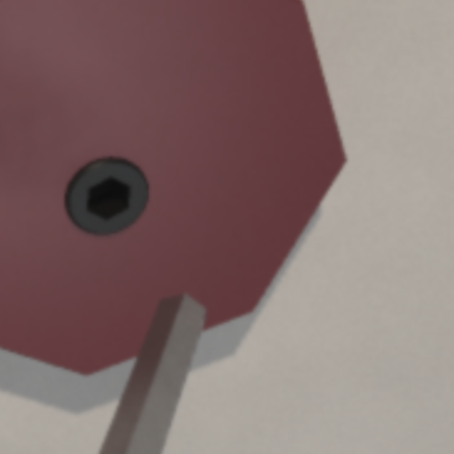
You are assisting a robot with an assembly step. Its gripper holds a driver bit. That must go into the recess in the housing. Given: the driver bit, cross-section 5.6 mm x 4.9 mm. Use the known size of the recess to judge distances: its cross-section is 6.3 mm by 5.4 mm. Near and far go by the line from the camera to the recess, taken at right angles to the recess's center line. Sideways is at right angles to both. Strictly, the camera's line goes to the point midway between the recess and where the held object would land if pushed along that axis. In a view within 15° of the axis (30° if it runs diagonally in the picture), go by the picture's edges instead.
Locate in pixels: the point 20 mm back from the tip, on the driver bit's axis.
(150, 399)

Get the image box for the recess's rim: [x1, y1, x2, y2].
[86, 177, 130, 219]

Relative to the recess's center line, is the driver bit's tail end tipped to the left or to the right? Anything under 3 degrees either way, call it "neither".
Left

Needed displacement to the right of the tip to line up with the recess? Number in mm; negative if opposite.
1

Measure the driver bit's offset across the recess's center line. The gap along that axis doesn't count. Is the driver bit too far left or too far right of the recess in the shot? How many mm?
Left, 1 mm

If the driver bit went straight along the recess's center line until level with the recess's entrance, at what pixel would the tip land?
(103, 210)

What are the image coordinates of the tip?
(181, 314)

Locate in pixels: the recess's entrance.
(108, 198)

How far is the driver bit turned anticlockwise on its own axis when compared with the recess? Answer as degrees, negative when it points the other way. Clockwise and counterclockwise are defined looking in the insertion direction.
-3

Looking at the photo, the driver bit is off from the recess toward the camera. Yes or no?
No

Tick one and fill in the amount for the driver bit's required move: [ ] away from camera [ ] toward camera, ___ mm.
Toward camera, 1 mm
